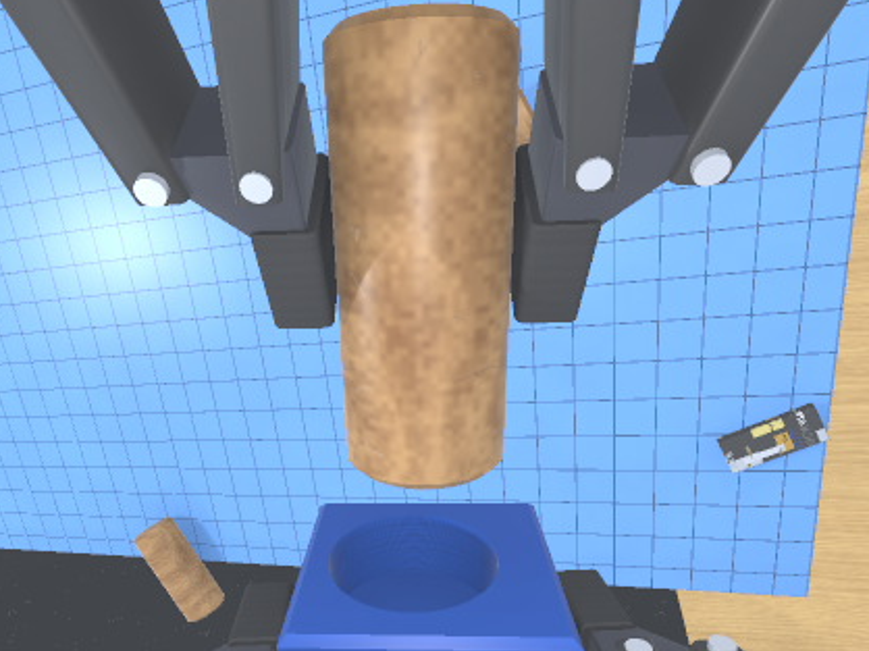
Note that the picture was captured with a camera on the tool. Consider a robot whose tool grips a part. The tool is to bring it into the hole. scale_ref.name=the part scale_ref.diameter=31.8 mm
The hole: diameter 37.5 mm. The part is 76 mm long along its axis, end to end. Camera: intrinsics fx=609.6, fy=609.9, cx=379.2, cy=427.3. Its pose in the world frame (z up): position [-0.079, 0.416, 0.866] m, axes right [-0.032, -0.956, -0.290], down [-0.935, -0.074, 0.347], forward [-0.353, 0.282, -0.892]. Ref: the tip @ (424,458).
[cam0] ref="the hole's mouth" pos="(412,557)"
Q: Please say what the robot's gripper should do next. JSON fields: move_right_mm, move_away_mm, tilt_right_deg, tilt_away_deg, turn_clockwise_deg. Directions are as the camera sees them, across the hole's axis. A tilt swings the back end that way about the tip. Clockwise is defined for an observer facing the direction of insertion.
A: {"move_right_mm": -2.9, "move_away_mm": 0.0, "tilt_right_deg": 0, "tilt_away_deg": 0, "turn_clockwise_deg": 0}
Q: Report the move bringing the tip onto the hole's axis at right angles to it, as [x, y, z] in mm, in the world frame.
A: [0.0, 2.8, 0.7]
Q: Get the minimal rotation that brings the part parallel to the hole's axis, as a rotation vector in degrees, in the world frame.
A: [0, 0, 0]
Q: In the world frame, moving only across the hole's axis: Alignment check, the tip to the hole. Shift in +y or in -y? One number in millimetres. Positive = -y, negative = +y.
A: -2.8
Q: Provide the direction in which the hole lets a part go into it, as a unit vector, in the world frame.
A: [-1.00, 0.00, -0.02]
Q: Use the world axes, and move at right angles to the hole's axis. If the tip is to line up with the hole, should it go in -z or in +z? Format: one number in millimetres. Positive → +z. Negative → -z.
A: 0.7
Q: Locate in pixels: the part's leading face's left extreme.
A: (357,459)
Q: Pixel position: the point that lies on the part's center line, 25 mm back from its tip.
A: (423,339)
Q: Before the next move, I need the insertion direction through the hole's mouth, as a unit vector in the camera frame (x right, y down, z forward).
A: [0.04, 0.93, 0.37]
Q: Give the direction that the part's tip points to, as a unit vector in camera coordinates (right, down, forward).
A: [0.04, 0.93, 0.37]
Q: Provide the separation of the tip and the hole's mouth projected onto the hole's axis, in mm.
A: 24.1
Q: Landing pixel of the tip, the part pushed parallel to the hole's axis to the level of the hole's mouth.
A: (425,557)
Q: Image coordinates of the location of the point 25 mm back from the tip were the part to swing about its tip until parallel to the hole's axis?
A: (423,339)
